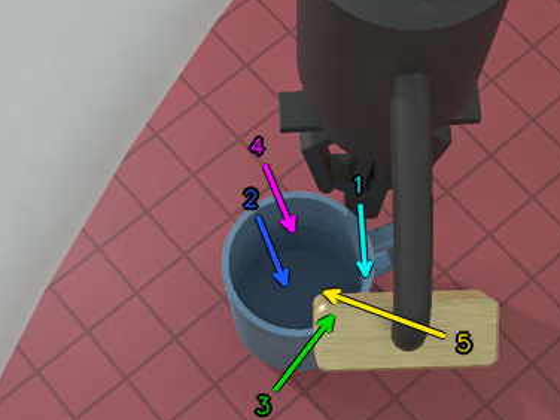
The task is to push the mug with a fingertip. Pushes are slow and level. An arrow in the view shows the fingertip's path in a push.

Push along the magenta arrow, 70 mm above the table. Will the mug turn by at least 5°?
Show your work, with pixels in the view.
The push goes from (265, 166) to (292, 230).
In the view, it goes mostly down.
The center of mass is at (307, 286). Projected to the push's height, it's at (308, 267).
The push's line passes through the center of mass.
Pushing down, through the center of mass, slides it with almost no turn.
Answer: No.
